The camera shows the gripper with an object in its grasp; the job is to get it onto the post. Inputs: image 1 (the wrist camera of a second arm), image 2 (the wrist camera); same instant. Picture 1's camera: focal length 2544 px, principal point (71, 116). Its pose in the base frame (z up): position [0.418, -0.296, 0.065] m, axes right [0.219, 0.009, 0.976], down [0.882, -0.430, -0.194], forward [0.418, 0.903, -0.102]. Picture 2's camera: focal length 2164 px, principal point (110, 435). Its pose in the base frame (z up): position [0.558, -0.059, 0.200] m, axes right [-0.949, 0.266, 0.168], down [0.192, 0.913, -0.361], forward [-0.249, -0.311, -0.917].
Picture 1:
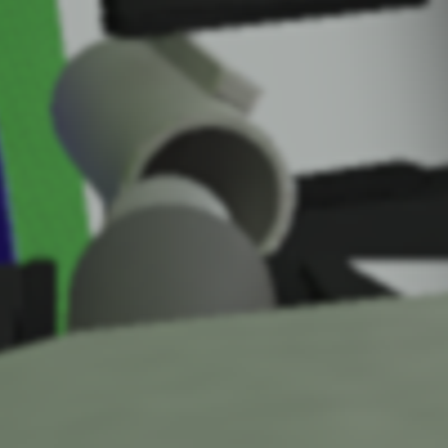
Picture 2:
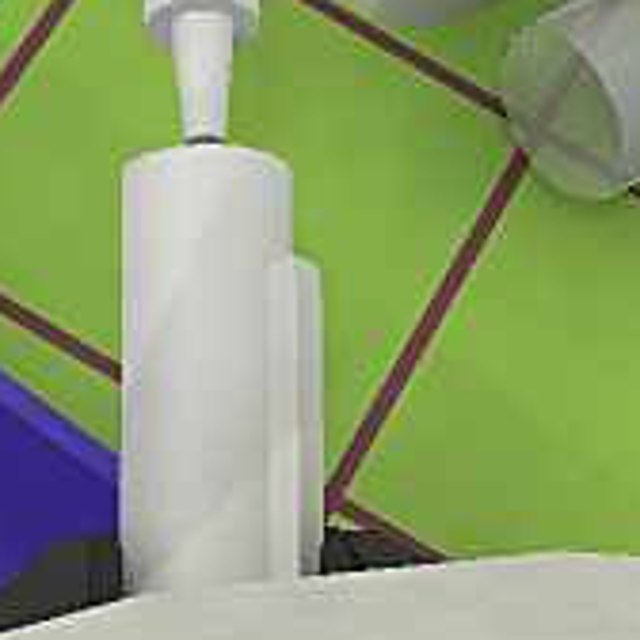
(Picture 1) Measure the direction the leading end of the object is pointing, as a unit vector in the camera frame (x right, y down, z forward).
[0.13, 0.17, -0.98]
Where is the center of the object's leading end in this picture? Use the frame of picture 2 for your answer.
(205, 168)
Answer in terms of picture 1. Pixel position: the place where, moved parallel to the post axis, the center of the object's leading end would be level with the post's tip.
(209, 210)
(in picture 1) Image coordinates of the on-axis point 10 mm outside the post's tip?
(162, 181)
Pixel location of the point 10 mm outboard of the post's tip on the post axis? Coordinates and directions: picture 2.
(207, 258)
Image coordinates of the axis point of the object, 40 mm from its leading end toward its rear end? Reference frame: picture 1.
(124, 111)
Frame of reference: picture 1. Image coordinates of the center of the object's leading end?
(208, 198)
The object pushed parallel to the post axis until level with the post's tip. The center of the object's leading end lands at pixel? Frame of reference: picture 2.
(204, 124)
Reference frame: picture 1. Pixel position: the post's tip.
(163, 209)
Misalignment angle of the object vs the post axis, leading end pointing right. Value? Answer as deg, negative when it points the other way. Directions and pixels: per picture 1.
9
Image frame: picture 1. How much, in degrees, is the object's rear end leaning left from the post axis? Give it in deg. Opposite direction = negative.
9
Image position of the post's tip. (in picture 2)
(205, 143)
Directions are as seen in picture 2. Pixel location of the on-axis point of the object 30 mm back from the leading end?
(207, 551)
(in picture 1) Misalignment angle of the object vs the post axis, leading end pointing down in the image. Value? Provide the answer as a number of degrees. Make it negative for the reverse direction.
-1
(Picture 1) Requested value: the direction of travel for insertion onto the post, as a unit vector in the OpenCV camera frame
[-0.02, 0.18, -0.98]
